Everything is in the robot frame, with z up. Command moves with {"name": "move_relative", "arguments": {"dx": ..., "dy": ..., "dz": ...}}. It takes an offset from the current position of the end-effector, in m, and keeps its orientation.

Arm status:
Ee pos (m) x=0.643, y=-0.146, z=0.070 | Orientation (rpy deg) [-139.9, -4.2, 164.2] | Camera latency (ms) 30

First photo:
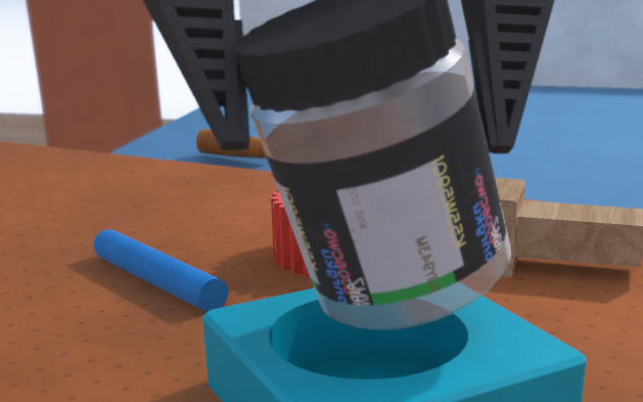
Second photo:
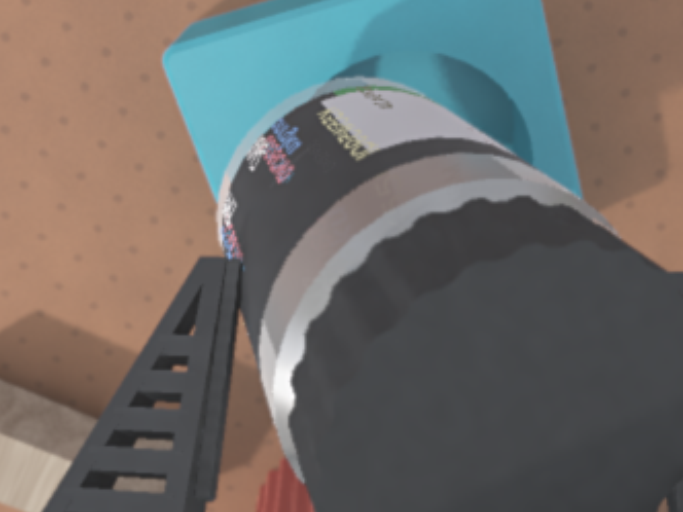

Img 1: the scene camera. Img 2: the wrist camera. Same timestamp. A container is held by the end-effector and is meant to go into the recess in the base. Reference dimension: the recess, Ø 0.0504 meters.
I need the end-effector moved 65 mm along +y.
{"name": "move_relative", "arguments": {"dx": 0.000, "dy": 0.065, "dz": 0.000}}
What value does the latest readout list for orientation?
[-139.9, -4.2, 164.2]
